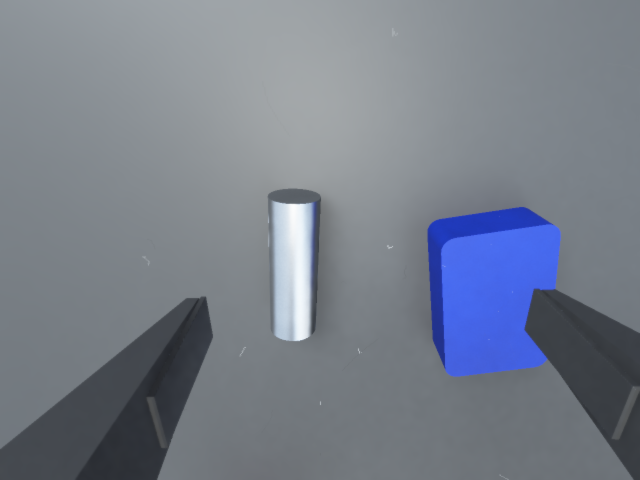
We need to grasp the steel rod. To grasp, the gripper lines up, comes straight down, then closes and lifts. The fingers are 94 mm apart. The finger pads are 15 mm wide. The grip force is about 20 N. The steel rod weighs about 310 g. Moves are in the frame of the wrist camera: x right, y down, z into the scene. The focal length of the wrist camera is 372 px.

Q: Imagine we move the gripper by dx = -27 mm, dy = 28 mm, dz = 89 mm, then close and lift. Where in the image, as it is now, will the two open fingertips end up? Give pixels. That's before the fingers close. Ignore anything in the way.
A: (208, 334) and (384, 330)

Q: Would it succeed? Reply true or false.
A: false

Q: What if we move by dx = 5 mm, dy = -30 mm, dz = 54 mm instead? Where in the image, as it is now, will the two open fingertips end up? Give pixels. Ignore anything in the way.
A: (257, 223) and (470, 217)

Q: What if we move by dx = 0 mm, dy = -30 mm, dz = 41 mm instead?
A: (239, 221) and (471, 215)
